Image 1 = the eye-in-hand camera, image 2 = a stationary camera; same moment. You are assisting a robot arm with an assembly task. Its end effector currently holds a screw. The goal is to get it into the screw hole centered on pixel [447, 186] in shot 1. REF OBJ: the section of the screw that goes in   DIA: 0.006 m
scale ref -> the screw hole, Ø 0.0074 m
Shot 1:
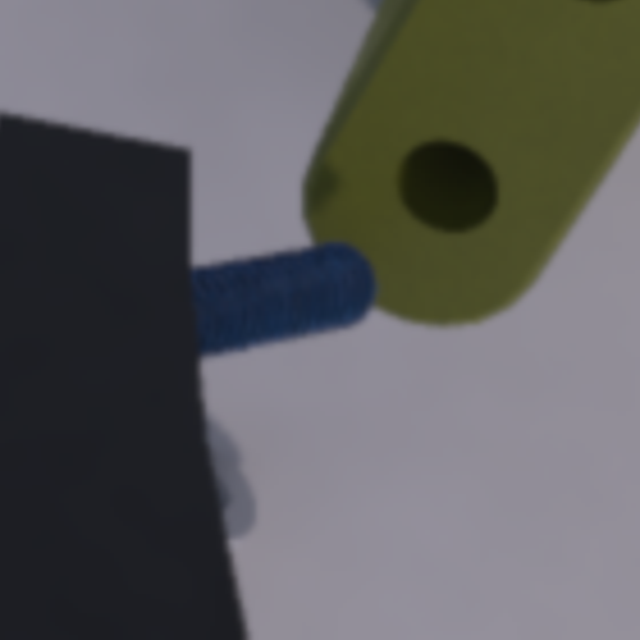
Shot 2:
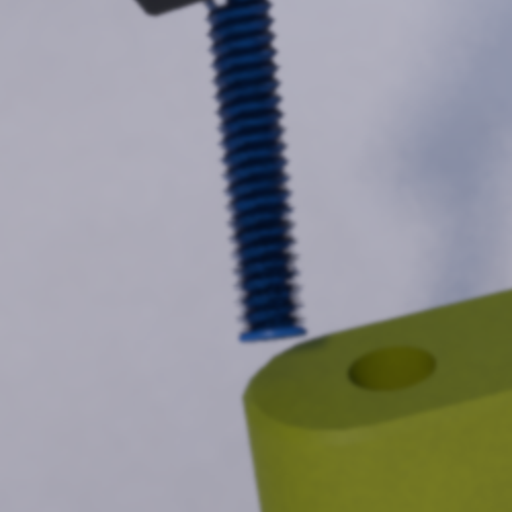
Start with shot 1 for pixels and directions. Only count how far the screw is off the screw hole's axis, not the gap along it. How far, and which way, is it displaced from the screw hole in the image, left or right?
4.5 mm left

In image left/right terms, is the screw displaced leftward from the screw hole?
Yes

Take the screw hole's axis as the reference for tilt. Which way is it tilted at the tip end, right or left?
right

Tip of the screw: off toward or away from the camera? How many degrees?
Away, 15°

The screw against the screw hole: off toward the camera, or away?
away

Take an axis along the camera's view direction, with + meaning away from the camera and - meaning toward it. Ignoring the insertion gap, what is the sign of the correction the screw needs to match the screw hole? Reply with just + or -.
-
